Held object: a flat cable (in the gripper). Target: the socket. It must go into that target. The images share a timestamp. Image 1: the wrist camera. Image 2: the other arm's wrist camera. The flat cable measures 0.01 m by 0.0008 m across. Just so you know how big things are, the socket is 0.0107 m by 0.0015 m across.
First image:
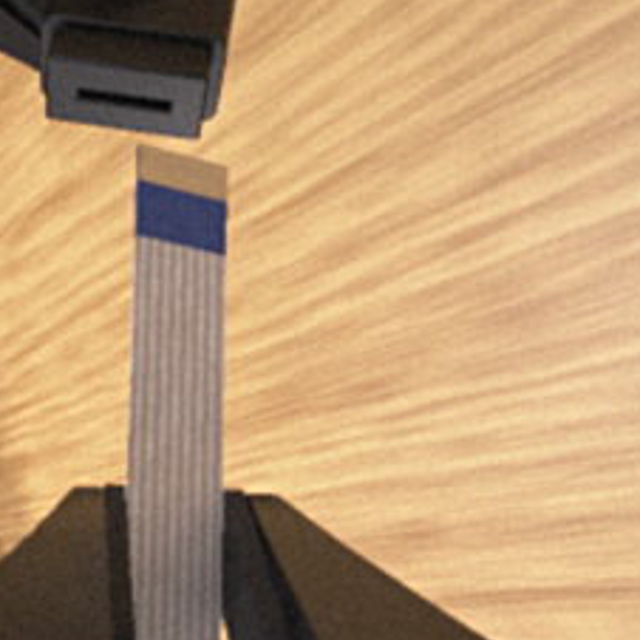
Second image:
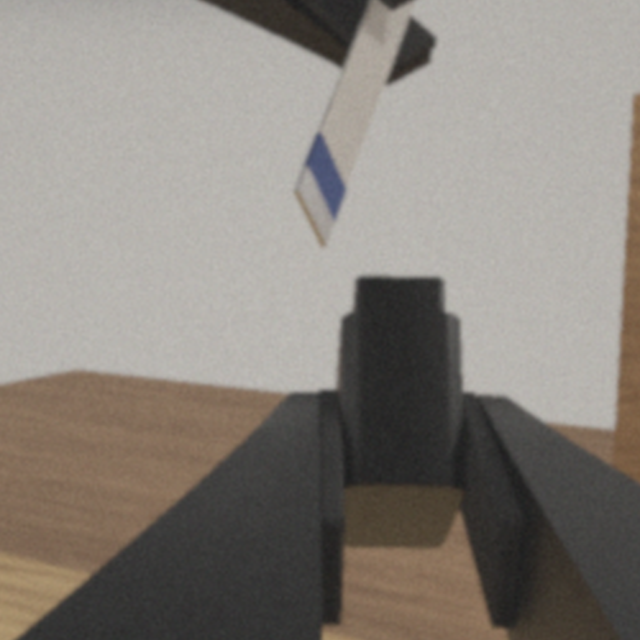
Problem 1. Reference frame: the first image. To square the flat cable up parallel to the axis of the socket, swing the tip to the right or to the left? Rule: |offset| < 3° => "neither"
right
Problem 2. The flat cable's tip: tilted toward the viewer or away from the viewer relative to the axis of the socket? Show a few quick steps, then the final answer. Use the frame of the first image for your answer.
If it were straight, the flat cable would be seen about 43° from end-on
It's seen about 59° from end-on
Its tail end leans 59 - 43 = 16° away from the viewer, so its tip points toward the viewer
=> toward
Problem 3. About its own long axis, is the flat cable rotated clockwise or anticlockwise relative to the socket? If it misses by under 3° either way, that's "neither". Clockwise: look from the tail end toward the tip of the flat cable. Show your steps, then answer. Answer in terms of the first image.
Across its tip, its midline runs from (138,144) to (225,168)
Matched to the socket, that would run from (133,154) to (232,158)
So it's rolled about 23° clockwise
=> clockwise
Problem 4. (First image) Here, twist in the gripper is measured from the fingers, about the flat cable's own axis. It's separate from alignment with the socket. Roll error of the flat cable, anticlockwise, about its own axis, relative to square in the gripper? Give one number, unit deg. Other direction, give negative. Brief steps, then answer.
Across its tip, its midline runs from (138,144) to (225,168)
Square in the fingers, that would run from (133,154) to (232,158)
So it's rolled about 23° clockwise
=> -23
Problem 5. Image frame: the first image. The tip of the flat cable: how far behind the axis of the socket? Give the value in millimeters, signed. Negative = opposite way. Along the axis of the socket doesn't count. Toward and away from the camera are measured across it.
-10.1
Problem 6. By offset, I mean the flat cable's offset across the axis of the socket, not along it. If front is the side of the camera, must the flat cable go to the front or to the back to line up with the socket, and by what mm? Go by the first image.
To the back, 10.1 mm.
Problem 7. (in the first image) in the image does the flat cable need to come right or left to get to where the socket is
left
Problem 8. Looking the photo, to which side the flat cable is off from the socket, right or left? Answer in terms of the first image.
Right
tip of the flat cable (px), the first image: (182,156)
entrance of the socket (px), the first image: (124,101)
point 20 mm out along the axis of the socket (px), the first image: (96,229)
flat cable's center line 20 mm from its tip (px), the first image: (178,341)
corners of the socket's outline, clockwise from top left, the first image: (78,89), (170,102), (169,112), (78,99)
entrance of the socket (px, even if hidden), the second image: (393,315)
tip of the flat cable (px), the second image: (310,219)
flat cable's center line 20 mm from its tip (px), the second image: (352,108)
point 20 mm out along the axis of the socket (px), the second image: (391,166)
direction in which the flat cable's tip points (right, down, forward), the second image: [-0.28, 0.83, -0.48]
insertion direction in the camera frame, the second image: [-0.02, 0.93, -0.37]
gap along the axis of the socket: 17.6 mm
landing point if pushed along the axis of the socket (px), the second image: (307,345)
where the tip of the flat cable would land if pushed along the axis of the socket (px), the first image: (203,41)
